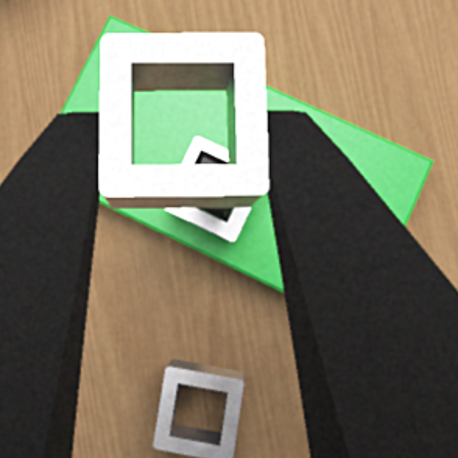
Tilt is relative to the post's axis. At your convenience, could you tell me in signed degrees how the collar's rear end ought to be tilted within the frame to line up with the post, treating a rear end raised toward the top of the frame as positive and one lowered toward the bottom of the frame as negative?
-3°
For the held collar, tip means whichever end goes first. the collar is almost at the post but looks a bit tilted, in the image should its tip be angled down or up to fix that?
its tip should be angled up.
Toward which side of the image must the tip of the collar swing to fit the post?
Right
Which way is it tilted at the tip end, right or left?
left
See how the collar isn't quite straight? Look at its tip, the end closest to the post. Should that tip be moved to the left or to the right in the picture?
Right
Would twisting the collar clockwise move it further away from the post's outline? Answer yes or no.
No
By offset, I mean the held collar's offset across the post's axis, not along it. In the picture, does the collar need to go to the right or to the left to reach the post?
It needs to go to the right.
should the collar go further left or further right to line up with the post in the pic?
further right
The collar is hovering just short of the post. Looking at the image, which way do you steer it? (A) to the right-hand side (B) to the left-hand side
A
